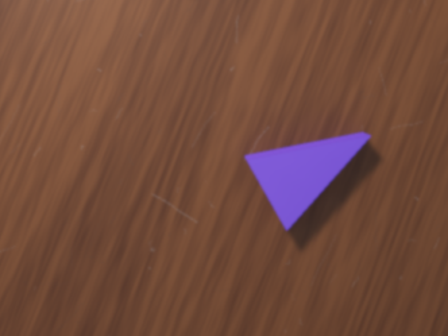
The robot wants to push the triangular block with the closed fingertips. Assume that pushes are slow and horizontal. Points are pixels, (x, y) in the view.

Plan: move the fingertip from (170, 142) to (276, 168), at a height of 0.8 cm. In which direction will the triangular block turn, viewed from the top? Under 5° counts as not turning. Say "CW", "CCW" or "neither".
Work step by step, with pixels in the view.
In the view, it goes mostly right.
The center of mass is at (299, 172).
The push's line passes through the center of mass.
Pushing right, through the center of mass, slides it with almost no turn.
Answer: neither
